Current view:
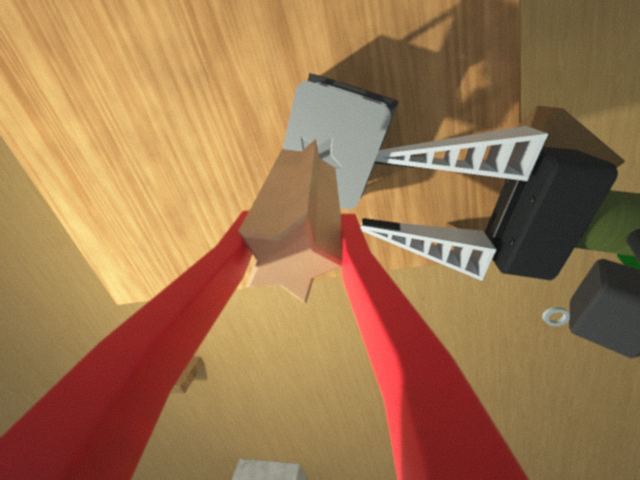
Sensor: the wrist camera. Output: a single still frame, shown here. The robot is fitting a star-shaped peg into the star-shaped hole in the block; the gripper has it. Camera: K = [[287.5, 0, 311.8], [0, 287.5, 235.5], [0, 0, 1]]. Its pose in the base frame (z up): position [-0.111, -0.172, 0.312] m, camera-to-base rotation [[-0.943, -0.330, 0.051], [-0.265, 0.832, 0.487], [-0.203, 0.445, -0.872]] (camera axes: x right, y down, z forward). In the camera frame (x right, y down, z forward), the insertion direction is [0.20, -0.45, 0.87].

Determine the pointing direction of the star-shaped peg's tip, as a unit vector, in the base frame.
[0.18, 0.00, -0.98]
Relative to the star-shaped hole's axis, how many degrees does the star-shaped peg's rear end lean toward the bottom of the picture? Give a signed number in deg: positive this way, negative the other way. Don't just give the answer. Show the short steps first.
Tip at (306, 166)
50 mm back along its center line: (300, 197)
If it were straight, that would be at (282, 191)
The difference has a component of 5.4 px toward the bottom of the picture
At about 2.06 px/mm, that's 5.4 / 2.06 = 2.6 mm
Its rear end leans asin(2.6 / 50) = 3° that way, so its tip points toward the top of the picture
Final answer: +3
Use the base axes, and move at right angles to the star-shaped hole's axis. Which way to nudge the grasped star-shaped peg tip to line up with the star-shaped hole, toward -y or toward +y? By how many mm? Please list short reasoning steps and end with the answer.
Move to the right ≈ -1.0 mm, along [-0.96, -0.27, 0.00]
Move toward the bottom of the picture ≈ 4.5 mm, along [-0.27, 0.96, 0.00]
y: -1.0 × -0.27 + 4.5 × 0.96 = 4.6 mm
Final answer: 4.6 mm +y
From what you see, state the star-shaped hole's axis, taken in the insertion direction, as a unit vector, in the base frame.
[0.00, 0.00, -1.00]
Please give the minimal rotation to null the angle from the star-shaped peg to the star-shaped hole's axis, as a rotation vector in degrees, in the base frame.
[0, 10, 0]
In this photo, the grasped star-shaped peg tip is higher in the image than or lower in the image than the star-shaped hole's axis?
higher
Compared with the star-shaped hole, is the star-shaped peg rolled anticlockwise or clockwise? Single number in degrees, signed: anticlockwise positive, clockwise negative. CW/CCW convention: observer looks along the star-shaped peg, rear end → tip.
+14
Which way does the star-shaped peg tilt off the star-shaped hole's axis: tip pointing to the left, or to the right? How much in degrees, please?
10° left
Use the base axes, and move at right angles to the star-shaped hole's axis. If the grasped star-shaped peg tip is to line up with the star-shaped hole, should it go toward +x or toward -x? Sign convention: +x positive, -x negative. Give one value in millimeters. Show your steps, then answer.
Move to the right ≈ -1.0 mm, along [-0.96, -0.27, 0.00]
Move toward the bottom of the picture ≈ 4.5 mm, along [-0.27, 0.96, 0.00]
x: -1.0 × -0.96 + 4.5 × -0.27 = -0.3 mm
Final answer: -0.3
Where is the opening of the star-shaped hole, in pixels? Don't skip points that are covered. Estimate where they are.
(317, 159)
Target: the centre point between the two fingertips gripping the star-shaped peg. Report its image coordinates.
(298, 226)
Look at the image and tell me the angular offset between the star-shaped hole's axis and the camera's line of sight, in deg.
16
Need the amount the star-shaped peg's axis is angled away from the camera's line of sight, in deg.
17
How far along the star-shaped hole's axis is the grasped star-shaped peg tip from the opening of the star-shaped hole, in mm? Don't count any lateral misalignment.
Can't tell exactly from this far: roughly 36 to 60 mm. A closer look would help.
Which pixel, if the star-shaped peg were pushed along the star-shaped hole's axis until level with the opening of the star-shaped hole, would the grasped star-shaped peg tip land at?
(318, 153)
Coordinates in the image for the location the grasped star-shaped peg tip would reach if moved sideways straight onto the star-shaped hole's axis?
(304, 173)
